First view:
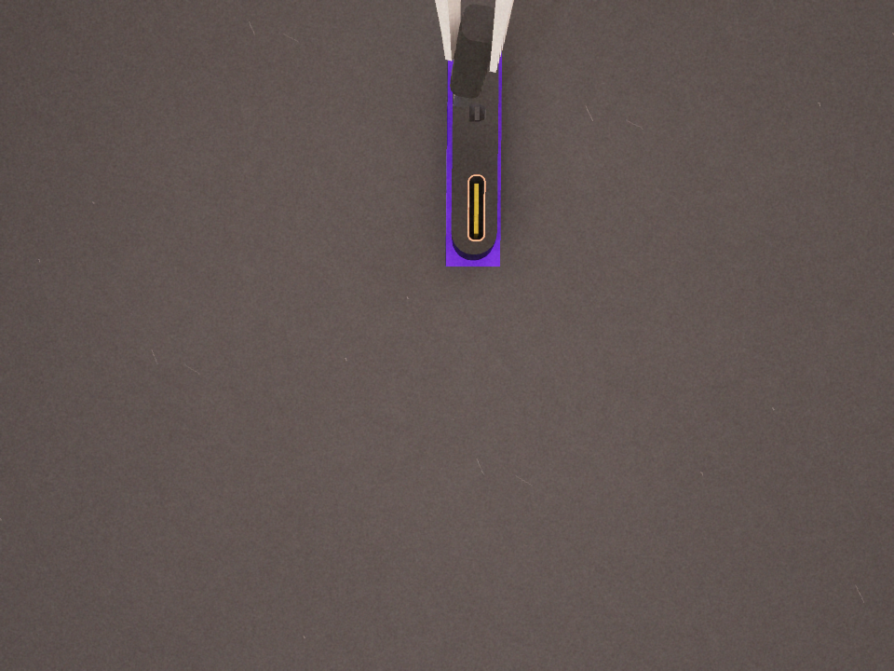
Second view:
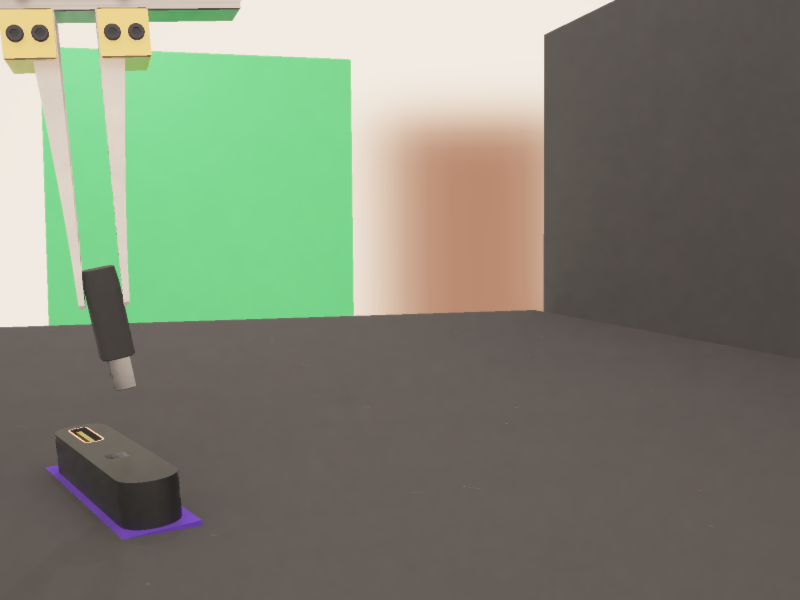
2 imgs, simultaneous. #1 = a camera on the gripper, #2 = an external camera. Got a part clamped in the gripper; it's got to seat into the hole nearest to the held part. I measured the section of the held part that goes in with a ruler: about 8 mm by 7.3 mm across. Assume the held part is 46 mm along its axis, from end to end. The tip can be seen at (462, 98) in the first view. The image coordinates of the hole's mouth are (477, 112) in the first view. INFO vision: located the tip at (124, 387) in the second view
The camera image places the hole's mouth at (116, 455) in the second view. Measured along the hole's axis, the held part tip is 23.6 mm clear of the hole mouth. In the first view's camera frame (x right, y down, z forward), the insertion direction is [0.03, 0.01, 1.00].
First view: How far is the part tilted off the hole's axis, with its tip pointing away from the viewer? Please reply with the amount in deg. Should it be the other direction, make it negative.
0

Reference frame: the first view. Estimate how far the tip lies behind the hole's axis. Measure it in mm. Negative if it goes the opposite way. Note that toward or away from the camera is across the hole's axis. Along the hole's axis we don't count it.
-5.8

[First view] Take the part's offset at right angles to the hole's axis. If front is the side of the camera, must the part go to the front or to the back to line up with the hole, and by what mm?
To the back, 5.8 mm.

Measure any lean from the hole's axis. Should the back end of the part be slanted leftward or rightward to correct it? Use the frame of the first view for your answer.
It should be slanted leftward.

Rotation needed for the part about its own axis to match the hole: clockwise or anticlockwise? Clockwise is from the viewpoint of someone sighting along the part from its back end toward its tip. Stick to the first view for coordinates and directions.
Anticlockwise
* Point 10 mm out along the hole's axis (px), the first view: (478, 101)
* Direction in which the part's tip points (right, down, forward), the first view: [-0.09, 0.01, 1.00]
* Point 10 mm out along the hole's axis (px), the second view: (113, 429)
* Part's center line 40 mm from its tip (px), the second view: (101, 283)
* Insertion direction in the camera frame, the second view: [0.07, 0.99, 0.10]
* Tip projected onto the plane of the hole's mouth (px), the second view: (130, 449)
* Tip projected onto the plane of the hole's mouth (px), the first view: (462, 124)
